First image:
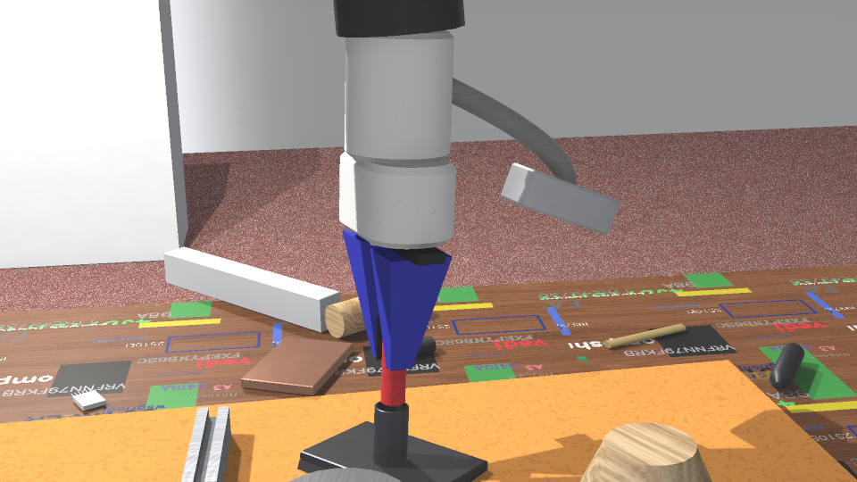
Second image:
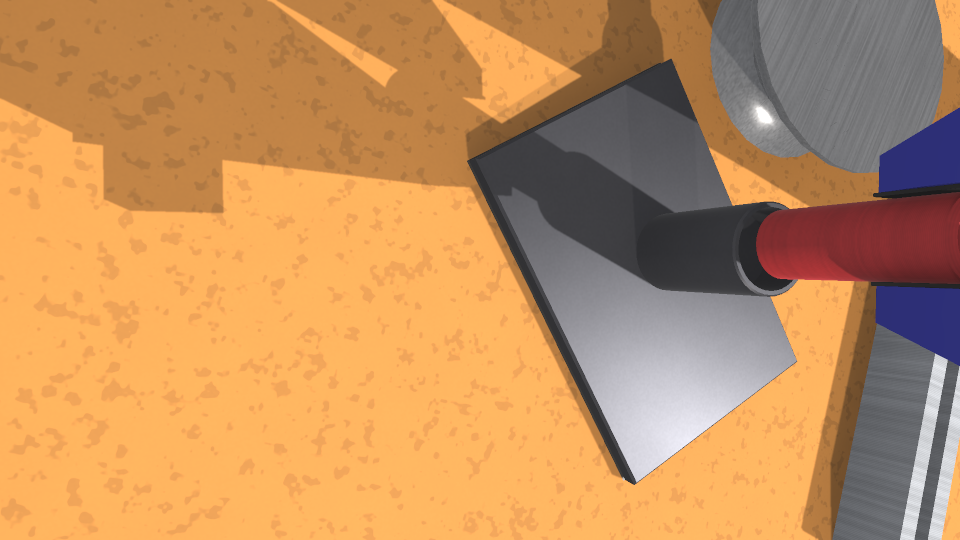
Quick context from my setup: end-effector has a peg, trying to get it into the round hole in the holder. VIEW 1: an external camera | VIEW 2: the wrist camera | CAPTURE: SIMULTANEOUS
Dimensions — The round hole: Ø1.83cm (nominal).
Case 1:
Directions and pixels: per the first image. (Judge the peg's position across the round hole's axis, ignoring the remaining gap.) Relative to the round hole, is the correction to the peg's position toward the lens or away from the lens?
Away from the lens
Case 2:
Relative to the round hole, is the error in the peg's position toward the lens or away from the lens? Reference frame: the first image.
Toward the lens
